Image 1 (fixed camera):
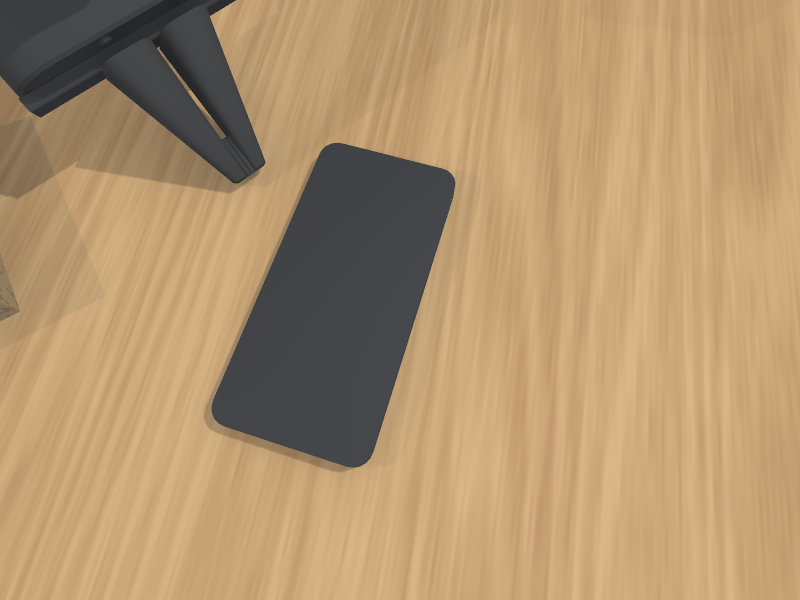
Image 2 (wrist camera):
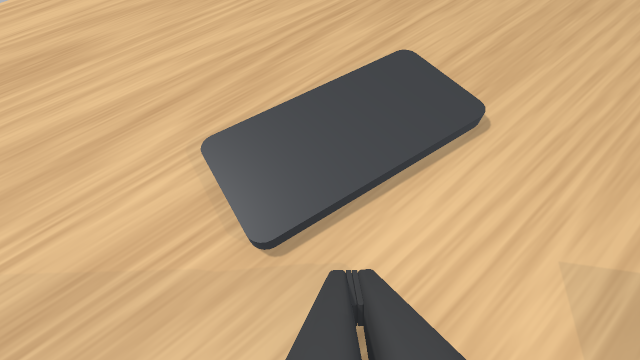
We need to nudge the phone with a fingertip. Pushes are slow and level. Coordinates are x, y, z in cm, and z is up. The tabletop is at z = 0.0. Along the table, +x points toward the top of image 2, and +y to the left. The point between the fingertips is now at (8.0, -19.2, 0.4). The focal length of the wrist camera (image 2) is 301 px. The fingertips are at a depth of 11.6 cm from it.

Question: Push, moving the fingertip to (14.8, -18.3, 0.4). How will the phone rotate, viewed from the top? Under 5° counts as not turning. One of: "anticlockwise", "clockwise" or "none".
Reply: clockwise
